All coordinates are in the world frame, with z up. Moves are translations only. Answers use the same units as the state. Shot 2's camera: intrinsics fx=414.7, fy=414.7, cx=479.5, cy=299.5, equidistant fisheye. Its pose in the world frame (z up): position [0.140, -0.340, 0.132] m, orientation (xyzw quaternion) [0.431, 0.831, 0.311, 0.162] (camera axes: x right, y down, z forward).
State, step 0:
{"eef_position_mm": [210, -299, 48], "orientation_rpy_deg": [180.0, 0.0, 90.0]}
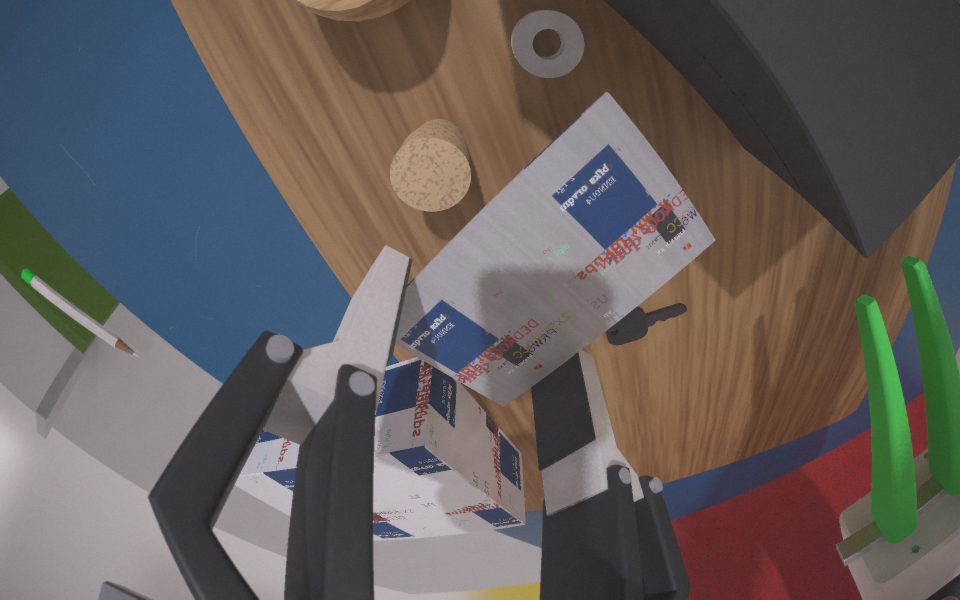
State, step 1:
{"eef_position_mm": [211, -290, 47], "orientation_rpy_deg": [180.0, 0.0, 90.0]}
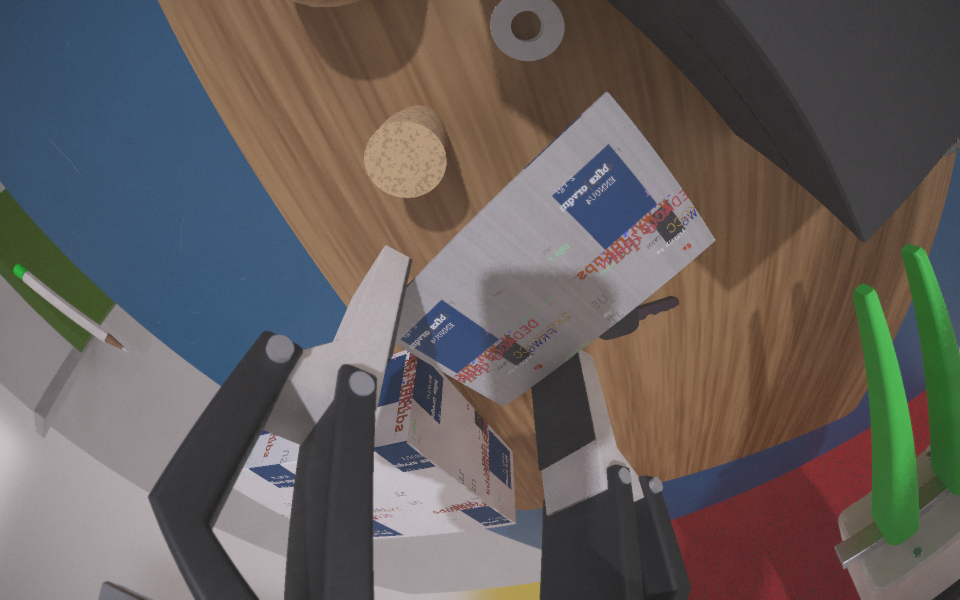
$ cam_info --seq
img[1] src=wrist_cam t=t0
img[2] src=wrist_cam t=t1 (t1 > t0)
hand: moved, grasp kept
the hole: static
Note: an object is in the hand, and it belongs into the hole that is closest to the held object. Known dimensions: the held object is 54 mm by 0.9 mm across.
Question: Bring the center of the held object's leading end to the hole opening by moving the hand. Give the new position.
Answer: [184, -288, 47]

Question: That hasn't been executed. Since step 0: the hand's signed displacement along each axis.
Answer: [1, 9, -1]

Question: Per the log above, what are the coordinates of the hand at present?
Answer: [211, -290, 47]

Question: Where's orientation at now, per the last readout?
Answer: [180.0, 0.0, 90.0]
